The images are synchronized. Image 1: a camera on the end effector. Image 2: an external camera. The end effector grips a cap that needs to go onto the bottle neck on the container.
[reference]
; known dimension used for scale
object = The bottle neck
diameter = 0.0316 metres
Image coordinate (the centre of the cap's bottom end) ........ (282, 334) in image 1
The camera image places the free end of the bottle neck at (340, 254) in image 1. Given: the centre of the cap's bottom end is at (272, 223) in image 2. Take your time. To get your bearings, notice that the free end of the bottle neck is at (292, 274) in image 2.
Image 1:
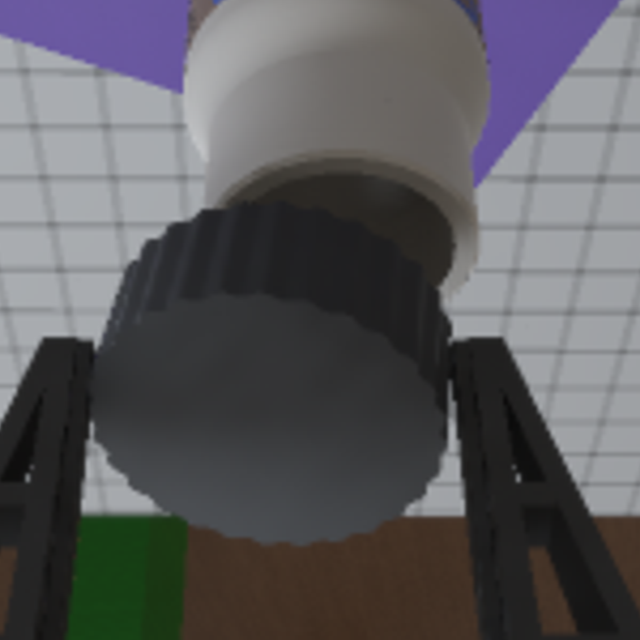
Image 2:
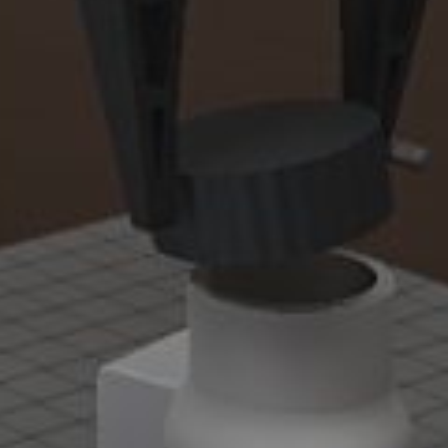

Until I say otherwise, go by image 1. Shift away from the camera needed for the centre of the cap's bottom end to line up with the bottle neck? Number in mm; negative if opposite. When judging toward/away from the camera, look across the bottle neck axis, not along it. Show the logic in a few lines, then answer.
Image 1: leading end at (282, 334), bottle neck at (340, 254)
Image 2: leading end at (272, 223), bottle neck at (292, 274)
Let g be the gap along the axis, d the offset away from image 1's camera, and s the offset to the right in image 1
s ≈ -6.6 mm
In image 1 it looks 8.6 mm out along the axis: 0.74 g + 0.67 d + 0.02 s = 8.6
In image 2 it looks 7.7 mm out along the axis: 0.94 g - 0.23 d + 0.24 s = 7.7
Solving: g = 10.3 mm, d = 1.7 mm
Answer: -1.7

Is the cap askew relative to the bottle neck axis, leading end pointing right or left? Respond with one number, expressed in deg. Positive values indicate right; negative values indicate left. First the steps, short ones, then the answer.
Leading end at (282, 334)
10 mm back along its center line: (269, 400)
If it were straight, that would be at (281, 409)
The difference has a component of 11.5 px left
At about 9.6 px/mm, that's 11.5 / 9.6 = 1.2 mm
Its back end leans asin(1.2 / 10) = 7° that way, so its leading end points right
Answer: 7

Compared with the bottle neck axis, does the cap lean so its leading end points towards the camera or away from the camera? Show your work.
If it were straight, the cap would be seen about 51° from end-on
It's seen about 44° from end-on
Its back end leans 51 - 44 = 7° towards the camera, so its leading end points away from the camera
Answer: Away

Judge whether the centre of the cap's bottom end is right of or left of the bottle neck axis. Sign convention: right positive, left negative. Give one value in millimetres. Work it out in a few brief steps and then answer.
Leading end at (282, 334), bottle neck at (340, 254)
Gap along the axis ≈ 10.2 mm
Pushed straight on, it lands at (282, 264)
Its miss has a component of 57.9 px left
Scale that way ≈ 8.81 px/mm
Offset = 57.9 / 8.81 = 6.6 mm
Answer: -6.6

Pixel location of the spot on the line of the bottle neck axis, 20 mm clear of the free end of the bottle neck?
(344, 397)

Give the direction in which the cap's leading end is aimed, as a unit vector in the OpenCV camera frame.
[0.13, -0.64, 0.76]

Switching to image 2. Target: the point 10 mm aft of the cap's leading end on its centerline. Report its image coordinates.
(262, 160)

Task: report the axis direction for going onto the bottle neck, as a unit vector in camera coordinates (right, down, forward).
[0.01, 0.97, 0.24]

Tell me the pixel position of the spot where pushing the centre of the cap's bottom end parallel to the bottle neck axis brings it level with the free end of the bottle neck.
(270, 286)

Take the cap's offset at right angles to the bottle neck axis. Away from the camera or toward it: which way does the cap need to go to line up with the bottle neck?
away
